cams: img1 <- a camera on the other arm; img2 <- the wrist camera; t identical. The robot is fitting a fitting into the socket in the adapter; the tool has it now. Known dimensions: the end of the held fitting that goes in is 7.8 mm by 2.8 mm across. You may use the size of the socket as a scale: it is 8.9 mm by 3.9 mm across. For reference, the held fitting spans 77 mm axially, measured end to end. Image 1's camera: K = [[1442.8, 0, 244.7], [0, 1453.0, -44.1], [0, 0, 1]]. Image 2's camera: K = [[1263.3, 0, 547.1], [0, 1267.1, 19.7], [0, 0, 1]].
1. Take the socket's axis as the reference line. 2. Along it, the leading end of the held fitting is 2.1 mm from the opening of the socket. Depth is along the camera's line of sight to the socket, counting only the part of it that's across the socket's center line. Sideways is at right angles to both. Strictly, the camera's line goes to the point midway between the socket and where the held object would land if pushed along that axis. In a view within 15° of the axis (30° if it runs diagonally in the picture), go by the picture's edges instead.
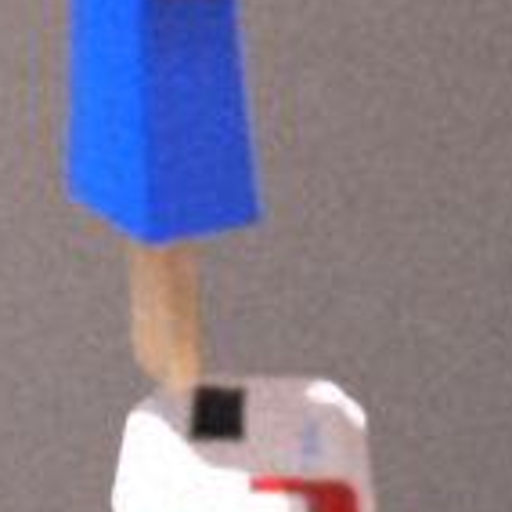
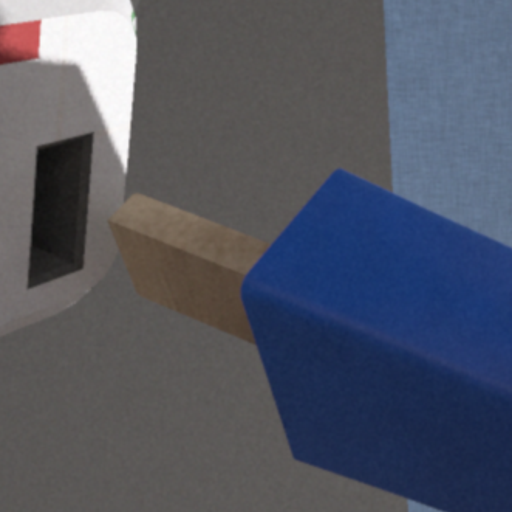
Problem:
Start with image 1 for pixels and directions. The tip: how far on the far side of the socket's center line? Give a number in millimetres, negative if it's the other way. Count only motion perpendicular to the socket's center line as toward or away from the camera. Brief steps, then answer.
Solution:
Image 1: tip at (165,372), socket at (218,412)
Image 2: tip at (134,243), socket at (60,209)
Let g be the gap along the axis, d the offset away from image 1's camera, and s the offset to the right in image 1
s ≈ -4.7 mm
In image 1 it looks 3.4 mm out along the axis: 0.89 g + 0.46 d + 0.01 s = 3.4
In image 2 it looks 0.3 mm across the axis (down is positive): 0.84 d + 0.54 s = 0.3
Solving: g = 2.1 mm, d = 3.4 mm
Final answer: 3.4
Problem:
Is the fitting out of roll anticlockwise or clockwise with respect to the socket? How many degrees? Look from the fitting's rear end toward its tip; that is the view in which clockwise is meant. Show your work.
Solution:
Across its tip, its midline runs from (151,376) to (179,369)
Matched to the socket, that would run from (149,373) to (180,372)
So it's rolled about 30° anticlockwise
Final answer: 30° anticlockwise
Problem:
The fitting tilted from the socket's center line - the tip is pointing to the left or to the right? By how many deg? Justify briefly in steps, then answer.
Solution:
Tip at (165,372)
30 mm back along its center line: (151,42)
If it were straight, that would be at (162,45)
The difference has a component of 11.8 px to the left
At about 11.58 px/mm, that's 11.8 / 11.58 = 1.0 mm
Its rear end leans asin(1.0 / 30) = 2° that way, so its tip points to the right
Final answer: 2° right
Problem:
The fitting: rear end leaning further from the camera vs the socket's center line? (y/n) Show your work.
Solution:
Tip at (165,372)
30 mm back along its center line: (151,42)
If it were straight, that would be at (162,45)
The difference has a component of 2.9 px further from the camera
At about 2.74 px/mm, that's 2.9 / 2.74 = 1.1 mm
Its rear end leans asin(1.1 / 30) = 2° that way, so its tip points nearer to the camera
Final answer: Yes
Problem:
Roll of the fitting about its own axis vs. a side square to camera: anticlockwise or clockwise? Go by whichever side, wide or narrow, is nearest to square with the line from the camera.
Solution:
Anticlockwise
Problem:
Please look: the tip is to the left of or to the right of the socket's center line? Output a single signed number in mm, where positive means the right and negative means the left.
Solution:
-4.7
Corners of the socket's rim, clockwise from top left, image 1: (198,387), (241,388), (238,438), (193,437)
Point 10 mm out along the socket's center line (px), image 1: (218,304)
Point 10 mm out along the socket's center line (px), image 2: (175,253)
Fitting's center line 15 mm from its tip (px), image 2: (311,315)
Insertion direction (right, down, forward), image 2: [-0.88, -0.21, 0.42]
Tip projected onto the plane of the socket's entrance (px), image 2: (112,235)
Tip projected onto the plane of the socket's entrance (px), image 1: (165,394)
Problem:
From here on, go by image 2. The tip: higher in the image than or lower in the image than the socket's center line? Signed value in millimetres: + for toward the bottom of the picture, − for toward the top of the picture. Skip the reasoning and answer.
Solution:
0.3
